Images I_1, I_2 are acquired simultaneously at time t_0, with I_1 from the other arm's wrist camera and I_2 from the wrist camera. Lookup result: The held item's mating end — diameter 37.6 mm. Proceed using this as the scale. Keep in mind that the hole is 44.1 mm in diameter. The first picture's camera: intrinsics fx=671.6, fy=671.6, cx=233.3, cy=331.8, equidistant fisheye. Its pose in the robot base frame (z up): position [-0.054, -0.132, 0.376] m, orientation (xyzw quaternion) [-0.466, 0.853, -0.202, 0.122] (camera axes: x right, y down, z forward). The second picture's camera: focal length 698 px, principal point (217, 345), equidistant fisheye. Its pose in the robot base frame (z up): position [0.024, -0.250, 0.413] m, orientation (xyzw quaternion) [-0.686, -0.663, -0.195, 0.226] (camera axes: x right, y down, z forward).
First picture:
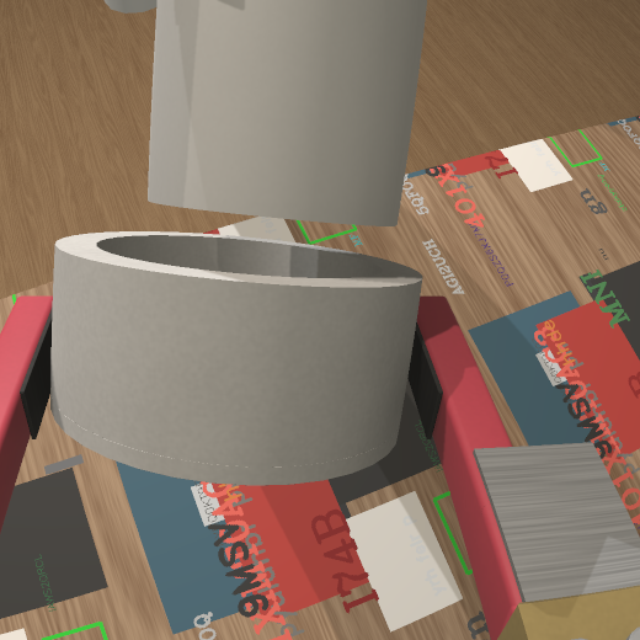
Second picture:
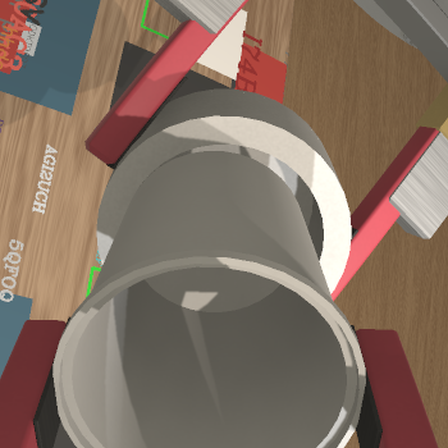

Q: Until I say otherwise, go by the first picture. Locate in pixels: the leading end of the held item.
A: (272, 210)

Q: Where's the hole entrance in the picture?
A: (239, 252)

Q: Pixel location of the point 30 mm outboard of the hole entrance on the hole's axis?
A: (257, 59)

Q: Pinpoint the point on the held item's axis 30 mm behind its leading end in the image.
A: (290, 16)

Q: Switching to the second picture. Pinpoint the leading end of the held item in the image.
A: (214, 236)

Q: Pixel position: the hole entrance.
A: (223, 240)

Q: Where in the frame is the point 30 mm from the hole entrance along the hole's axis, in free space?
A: (223, 310)

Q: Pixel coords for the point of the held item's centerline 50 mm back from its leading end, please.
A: (209, 381)

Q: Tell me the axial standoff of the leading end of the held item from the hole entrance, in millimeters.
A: 7 mm

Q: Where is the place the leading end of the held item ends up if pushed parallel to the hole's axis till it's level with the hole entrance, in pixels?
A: (214, 222)

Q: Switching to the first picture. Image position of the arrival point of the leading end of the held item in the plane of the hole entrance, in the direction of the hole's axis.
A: (268, 256)

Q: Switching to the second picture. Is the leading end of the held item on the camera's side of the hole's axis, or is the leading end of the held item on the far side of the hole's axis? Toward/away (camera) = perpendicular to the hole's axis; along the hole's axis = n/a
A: Camera's side

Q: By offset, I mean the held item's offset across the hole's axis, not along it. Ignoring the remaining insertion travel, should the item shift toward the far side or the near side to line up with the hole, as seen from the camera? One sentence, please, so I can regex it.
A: It should shift toward the far side.

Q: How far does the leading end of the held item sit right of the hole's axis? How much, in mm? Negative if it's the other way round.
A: -2
